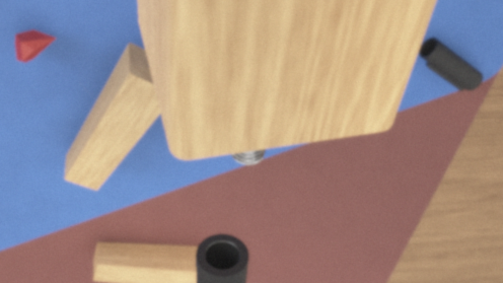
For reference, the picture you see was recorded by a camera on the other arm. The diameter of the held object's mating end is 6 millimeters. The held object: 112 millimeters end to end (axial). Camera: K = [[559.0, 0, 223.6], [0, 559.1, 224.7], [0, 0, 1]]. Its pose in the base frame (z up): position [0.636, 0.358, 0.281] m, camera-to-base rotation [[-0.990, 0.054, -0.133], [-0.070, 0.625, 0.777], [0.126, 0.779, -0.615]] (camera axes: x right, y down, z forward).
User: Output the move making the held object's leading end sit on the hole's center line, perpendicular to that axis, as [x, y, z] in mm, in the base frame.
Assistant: [3.3, 0.1, 0.5]

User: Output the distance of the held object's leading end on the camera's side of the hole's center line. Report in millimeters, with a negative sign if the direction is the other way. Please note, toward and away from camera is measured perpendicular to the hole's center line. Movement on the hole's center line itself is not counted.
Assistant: -1.1

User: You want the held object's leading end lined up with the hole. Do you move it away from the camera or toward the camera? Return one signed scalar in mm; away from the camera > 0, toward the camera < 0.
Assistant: -1.1

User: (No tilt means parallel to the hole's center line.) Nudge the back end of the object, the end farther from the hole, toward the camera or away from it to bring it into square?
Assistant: Away from it

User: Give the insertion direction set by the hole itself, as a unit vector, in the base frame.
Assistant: [-0.04, 1.00, 0.02]

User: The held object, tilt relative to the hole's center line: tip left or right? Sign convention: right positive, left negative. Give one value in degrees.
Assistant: -1.3

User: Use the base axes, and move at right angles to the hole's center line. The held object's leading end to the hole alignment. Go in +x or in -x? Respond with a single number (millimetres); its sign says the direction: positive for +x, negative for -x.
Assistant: 3.3
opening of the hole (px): (222, 254)
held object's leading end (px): (247, 151)
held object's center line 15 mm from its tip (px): (256, 81)
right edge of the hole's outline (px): (239, 255)
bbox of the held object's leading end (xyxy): [230, 138, 264, 165]
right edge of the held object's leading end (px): (264, 153)
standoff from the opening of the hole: 27.3 mm
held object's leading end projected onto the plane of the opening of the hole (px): (238, 251)
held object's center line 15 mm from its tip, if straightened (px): (254, 75)
